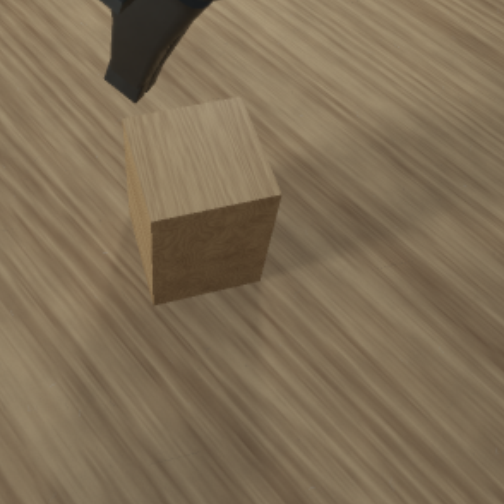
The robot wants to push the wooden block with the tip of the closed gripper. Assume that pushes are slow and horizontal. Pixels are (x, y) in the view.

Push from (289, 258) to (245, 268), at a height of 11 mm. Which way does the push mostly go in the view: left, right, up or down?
left

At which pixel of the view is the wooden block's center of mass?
(195, 204)

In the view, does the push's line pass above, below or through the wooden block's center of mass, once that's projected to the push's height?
Below it

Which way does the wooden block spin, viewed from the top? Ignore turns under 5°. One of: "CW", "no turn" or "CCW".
CW
